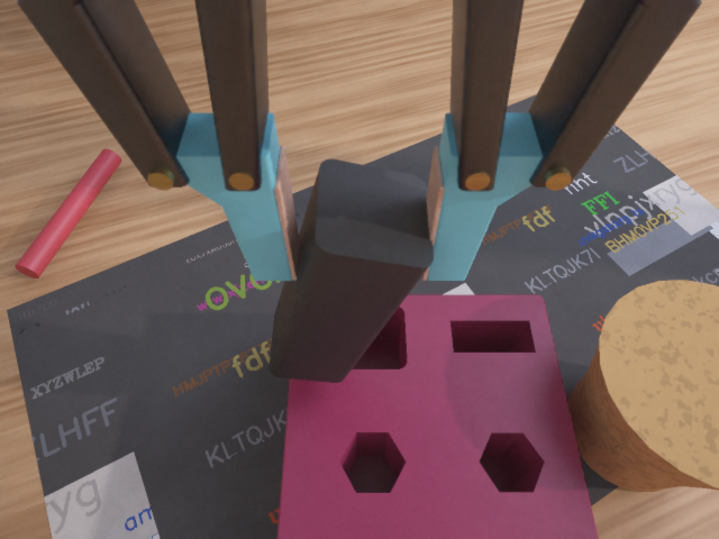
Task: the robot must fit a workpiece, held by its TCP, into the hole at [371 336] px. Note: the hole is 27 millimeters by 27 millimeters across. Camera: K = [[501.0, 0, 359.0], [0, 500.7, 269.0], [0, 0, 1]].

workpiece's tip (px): [309, 343]
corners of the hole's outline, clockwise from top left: [337, 305], [404, 305], [407, 369], [335, 369]
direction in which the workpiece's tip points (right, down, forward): [-0.27, 0.51, 0.82]
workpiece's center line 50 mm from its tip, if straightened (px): [294, 267]
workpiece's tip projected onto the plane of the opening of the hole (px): [312, 359]
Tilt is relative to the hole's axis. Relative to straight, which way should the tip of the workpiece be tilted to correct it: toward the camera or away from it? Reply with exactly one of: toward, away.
toward
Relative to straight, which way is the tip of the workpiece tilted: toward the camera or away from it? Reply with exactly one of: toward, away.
away
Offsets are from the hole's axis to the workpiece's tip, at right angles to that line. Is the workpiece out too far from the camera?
No
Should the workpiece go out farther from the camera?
Yes
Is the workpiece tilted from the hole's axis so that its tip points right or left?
left
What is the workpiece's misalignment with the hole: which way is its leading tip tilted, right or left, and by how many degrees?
Left, 16 degrees
